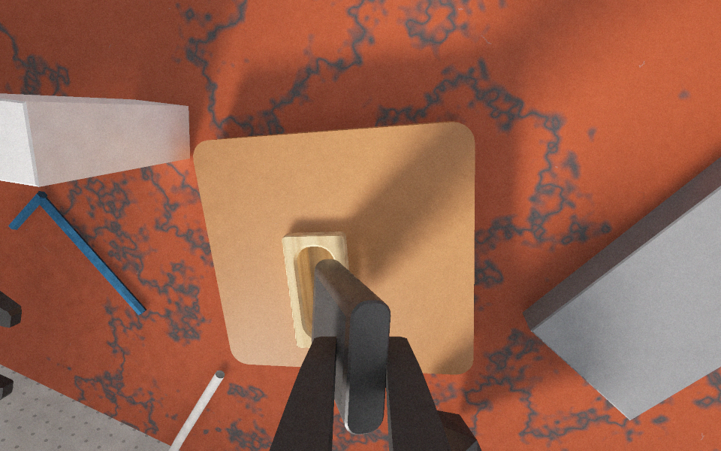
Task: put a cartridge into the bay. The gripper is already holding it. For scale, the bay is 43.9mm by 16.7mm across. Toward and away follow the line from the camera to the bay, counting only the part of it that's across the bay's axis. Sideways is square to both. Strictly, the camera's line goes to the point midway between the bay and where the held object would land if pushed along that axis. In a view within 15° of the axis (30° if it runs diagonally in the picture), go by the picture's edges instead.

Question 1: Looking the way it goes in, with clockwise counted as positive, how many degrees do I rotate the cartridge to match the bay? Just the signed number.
-9

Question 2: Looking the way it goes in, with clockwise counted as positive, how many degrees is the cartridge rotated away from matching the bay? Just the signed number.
+9

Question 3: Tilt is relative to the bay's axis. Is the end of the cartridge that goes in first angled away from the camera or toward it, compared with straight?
away

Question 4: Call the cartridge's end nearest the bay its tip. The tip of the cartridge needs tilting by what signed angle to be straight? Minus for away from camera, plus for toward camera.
+22°

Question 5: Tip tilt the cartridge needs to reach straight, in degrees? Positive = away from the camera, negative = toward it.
-22°

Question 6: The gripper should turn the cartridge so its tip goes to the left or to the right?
So the tip goes to the right.

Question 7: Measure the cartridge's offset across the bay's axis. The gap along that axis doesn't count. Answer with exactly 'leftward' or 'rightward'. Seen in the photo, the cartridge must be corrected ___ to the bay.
leftward

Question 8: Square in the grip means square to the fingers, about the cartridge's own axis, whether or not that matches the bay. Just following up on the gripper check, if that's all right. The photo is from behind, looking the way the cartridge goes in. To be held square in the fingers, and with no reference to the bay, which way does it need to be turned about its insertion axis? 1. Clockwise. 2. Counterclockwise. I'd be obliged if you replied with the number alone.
2

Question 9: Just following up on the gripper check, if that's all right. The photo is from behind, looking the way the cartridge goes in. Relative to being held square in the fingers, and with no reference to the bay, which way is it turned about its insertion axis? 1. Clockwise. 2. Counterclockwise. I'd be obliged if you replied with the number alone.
1
